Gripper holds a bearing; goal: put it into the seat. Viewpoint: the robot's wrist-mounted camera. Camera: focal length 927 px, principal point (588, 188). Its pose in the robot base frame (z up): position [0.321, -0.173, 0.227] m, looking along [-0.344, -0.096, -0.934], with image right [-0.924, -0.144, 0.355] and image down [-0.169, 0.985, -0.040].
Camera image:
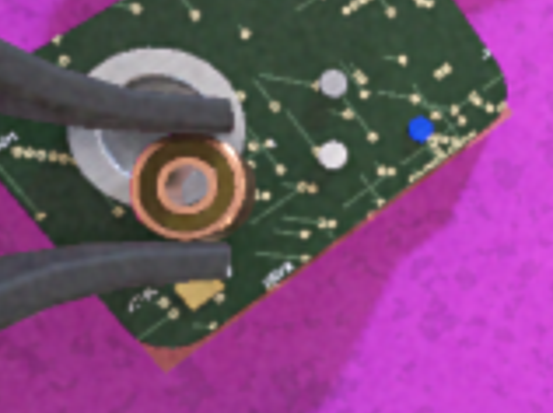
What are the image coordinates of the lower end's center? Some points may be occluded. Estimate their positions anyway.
(202, 190)
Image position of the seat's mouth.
(158, 128)
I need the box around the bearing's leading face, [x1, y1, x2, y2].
[147, 138, 256, 242]
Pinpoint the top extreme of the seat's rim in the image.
(159, 75)
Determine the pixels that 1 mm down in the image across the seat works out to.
5.6
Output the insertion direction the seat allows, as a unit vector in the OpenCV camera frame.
[-0.36, 0.04, 0.93]
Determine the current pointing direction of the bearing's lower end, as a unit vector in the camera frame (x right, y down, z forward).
[-0.12, 0.09, 0.99]
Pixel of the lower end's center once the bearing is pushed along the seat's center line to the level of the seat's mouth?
(203, 191)
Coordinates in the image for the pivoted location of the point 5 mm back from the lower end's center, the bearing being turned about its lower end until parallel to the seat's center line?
(201, 189)
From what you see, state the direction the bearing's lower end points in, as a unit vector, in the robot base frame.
[-0.25, 0.01, -0.97]
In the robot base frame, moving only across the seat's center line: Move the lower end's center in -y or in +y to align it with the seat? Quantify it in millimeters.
-y, 10 mm
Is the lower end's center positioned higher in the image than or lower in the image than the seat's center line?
lower
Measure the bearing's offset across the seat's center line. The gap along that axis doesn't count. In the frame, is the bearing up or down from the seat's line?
It's down from the line in the frame.
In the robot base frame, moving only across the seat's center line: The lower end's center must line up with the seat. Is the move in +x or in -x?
+x
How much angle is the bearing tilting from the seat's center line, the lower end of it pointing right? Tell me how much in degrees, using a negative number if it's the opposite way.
+14.1
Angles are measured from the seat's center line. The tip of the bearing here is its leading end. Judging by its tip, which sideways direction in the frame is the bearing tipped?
Right
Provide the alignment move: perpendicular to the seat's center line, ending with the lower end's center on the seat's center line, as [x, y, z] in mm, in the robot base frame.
[9.2, -10.0, 0.0]
